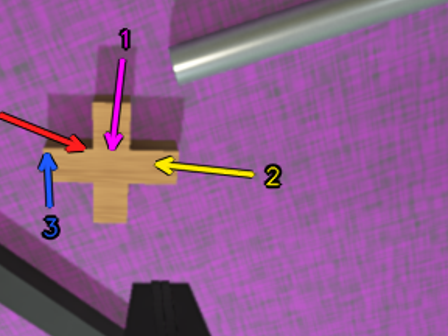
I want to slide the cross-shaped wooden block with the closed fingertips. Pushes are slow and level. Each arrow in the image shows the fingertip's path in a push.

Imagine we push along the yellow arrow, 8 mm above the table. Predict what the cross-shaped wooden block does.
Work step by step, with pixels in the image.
The push goes from [251, 174] to [158, 164].
In the image, it goes mostly left.
The center of mass is at [111, 160].
The push's line passes through the center of mass.
Pushing left, through the center of mass, slides it with almost no turn.
Answer: It slides along with almost no turn.
